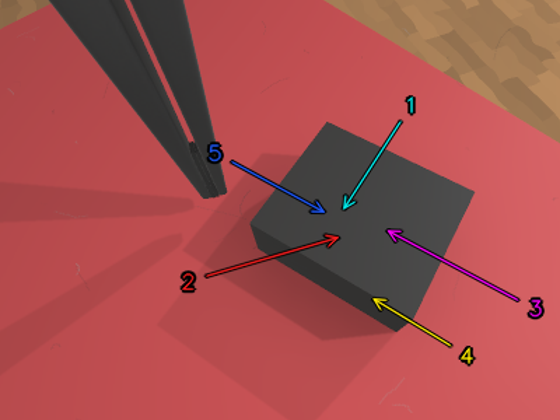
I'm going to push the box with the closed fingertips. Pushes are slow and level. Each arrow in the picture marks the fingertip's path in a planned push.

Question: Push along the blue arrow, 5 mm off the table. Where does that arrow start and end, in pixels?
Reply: From [232, 162] to [323, 211]

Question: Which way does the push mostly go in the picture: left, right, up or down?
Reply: right

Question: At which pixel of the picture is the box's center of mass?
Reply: [360, 222]

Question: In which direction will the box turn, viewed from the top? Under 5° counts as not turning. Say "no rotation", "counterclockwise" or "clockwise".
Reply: no rotation
